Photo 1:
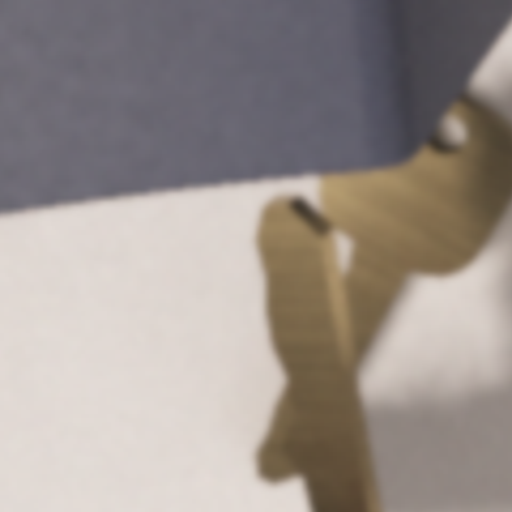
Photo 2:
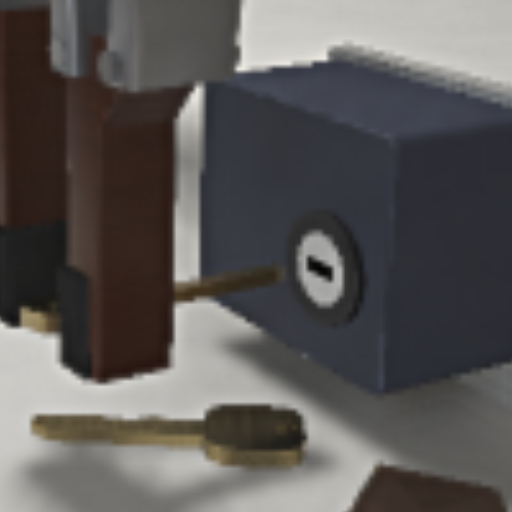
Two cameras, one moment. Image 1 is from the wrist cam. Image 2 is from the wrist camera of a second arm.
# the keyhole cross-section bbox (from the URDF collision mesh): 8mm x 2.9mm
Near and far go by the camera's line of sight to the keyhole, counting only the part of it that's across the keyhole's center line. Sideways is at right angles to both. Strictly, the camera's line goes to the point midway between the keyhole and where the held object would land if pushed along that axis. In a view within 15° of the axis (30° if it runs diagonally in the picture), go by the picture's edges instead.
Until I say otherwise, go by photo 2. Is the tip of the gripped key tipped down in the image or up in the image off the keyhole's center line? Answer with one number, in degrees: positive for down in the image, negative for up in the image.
0

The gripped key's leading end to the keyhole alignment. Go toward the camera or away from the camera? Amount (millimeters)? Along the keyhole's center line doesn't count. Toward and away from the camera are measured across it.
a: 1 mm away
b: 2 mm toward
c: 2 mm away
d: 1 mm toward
d

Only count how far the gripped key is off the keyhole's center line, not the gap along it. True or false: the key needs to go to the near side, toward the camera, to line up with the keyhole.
True

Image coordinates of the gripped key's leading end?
(279, 271)

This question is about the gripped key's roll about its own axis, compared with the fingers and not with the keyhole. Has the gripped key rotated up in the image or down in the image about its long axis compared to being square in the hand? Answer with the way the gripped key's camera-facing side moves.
Up

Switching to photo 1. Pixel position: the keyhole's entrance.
(282, 97)

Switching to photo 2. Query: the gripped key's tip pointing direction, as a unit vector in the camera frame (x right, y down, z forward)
[0.89, -0.14, 0.43]

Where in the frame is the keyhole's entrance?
(320, 268)

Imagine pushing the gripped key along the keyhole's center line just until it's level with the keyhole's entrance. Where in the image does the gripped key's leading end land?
(316, 264)

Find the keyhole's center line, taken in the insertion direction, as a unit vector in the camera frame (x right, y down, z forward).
[0.89, -0.14, 0.43]

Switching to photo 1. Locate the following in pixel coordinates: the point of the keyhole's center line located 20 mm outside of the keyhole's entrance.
(318, 328)

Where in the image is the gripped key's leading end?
(281, 199)

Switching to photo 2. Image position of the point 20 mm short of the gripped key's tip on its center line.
(186, 290)

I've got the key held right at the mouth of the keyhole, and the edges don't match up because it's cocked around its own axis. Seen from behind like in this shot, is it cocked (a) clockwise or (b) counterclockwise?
b

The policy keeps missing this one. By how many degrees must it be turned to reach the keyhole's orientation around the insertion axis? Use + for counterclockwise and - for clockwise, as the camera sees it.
-12°

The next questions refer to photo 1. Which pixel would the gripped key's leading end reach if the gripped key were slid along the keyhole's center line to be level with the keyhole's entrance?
(266, 100)

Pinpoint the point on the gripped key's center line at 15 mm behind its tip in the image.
(310, 366)
